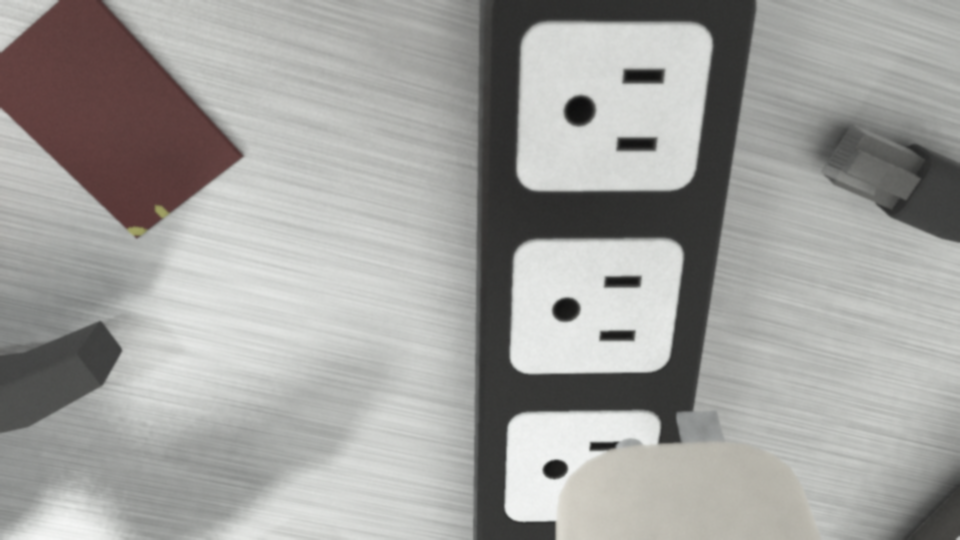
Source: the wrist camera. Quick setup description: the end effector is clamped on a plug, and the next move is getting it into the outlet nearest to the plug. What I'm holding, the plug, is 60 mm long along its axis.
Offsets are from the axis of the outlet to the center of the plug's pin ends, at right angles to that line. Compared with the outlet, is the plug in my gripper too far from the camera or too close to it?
It's too far from the camera.
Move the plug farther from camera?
No
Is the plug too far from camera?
Yes
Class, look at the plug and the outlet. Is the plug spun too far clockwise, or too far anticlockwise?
anticlockwise
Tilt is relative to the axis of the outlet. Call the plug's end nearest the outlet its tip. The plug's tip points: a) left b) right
b
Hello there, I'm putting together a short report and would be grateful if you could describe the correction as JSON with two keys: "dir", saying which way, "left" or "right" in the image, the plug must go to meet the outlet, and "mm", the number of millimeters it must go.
{"dir": "left", "mm": 4.2}
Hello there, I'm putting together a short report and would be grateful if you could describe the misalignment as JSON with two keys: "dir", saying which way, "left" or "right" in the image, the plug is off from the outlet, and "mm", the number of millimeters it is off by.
{"dir": "right", "mm": 4.2}
